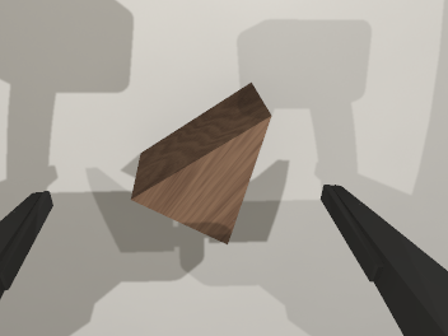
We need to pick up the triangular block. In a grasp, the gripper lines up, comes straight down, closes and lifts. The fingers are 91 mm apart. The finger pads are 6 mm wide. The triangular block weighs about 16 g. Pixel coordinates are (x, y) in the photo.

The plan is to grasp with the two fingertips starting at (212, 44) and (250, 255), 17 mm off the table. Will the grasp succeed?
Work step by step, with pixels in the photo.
Way in: clear.
The fingers overlap it by 11 mm from their tips.
Width at the pads: 27 mm
Once gripped, the pads press on it about 20° from head-on.
Weight: about 16 g
Center of mass: (204, 166), 10 mm horizontally from the middle of where it's gripped
The pads can hold that.
Answer: Yes
